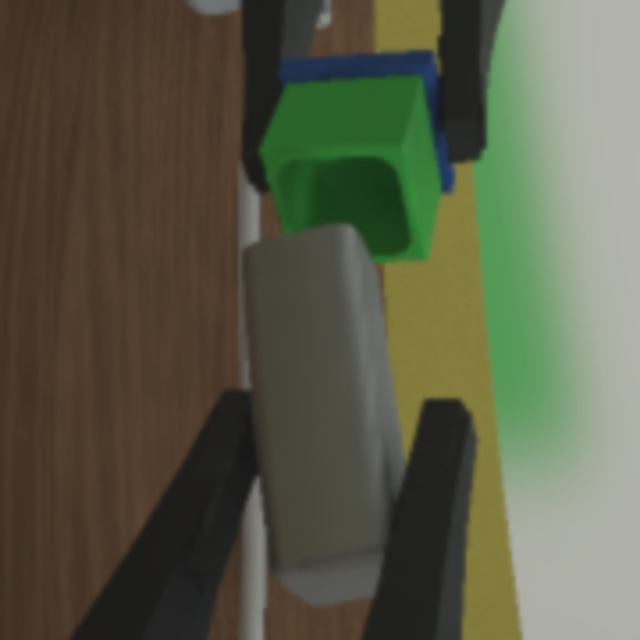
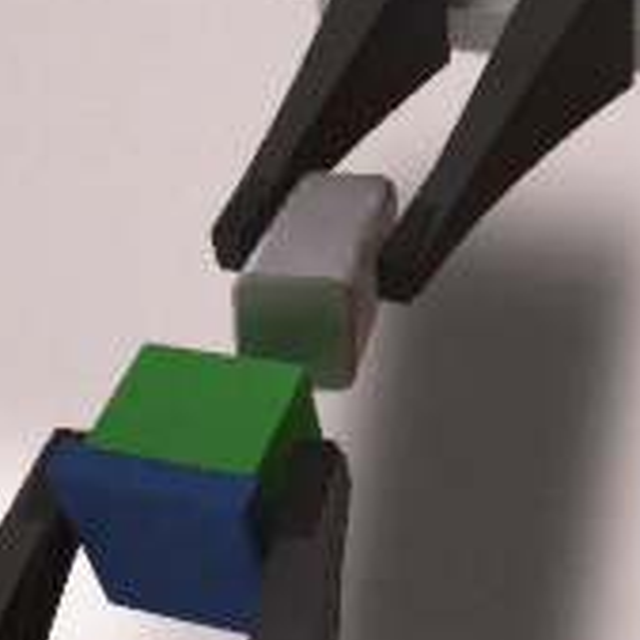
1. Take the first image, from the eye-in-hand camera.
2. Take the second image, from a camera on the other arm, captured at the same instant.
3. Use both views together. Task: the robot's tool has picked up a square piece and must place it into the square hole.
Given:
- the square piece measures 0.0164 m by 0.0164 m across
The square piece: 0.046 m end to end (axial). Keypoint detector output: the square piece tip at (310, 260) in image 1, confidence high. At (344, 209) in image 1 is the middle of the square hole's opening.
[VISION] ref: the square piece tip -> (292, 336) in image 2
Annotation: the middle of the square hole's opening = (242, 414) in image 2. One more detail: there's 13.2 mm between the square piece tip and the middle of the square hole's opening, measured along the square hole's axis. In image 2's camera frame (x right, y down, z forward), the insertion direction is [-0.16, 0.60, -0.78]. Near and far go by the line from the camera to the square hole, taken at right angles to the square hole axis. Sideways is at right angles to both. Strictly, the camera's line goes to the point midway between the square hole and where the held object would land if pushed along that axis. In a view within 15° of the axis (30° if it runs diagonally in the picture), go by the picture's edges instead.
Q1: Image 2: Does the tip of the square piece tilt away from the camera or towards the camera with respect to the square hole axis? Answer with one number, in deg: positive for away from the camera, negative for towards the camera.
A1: -22
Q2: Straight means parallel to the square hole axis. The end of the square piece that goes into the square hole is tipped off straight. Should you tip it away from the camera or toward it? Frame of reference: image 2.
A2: away
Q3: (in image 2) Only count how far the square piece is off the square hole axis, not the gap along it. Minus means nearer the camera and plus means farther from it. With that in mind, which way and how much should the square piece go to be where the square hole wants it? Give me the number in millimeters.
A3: +2.4 mm
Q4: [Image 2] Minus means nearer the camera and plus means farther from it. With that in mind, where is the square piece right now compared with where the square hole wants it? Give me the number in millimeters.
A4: -2.4 mm
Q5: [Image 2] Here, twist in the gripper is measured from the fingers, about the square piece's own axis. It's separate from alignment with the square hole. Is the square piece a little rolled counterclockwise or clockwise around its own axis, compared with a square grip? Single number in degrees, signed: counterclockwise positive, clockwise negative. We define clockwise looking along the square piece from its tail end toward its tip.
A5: -1
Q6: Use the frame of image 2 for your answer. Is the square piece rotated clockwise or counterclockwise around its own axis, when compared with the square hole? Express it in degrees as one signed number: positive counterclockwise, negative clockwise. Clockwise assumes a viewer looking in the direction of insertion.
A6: +3
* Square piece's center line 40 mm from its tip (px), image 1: (344, 537)
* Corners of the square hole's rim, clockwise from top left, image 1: (271, 161), (394, 154), (415, 254), (299, 260)
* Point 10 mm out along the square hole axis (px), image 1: (332, 253)
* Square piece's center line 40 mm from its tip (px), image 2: (341, 231)
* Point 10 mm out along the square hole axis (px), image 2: (270, 359)
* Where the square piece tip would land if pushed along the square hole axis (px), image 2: (255, 408)
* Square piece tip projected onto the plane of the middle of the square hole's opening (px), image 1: (328, 201)
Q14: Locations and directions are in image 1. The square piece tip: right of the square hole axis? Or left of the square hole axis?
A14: Left
